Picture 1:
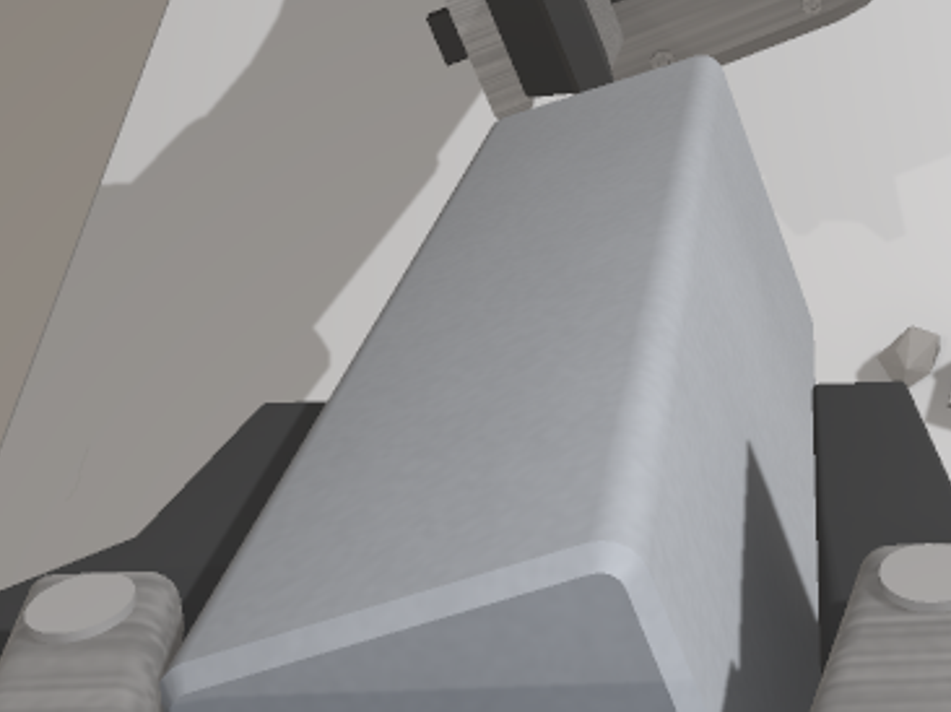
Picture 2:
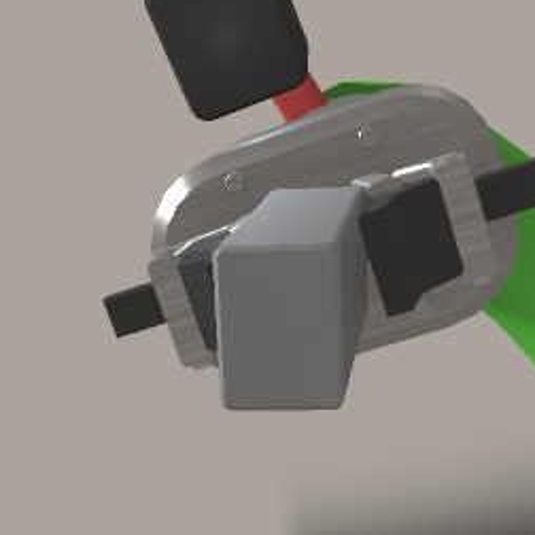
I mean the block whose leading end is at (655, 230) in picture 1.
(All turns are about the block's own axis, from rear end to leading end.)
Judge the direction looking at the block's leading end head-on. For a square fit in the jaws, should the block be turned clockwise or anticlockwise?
anticlockwise
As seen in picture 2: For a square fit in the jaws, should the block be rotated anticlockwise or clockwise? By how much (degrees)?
anticlockwise, 16°
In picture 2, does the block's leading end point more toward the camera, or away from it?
toward
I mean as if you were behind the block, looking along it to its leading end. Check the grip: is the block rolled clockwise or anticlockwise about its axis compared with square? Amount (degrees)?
anticlockwise, 16°
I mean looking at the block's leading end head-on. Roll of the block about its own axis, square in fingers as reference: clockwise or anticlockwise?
clockwise
